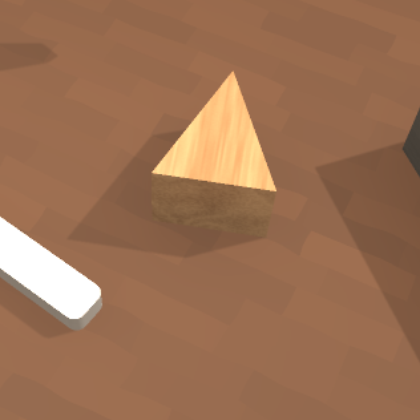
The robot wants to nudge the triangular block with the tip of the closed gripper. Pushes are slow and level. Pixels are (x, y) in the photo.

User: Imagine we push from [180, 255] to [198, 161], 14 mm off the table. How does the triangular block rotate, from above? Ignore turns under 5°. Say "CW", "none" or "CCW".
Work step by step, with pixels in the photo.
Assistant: In the photo, it goes mostly up.
The center of mass is at [217, 168]. Projected to the push's height, it's at [217, 174].
The push's line passes left of the center of mass.
Pushing up, left of the center of mass, turns it clockwise.
Answer: CW
